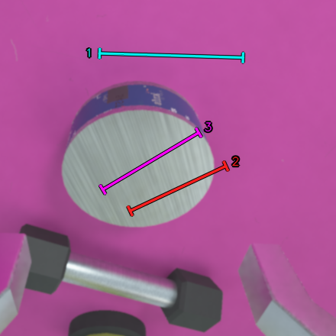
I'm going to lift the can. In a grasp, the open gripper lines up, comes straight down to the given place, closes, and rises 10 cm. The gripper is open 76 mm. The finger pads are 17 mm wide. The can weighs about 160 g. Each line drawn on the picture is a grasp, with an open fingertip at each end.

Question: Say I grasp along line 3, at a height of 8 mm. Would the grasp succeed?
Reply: No.
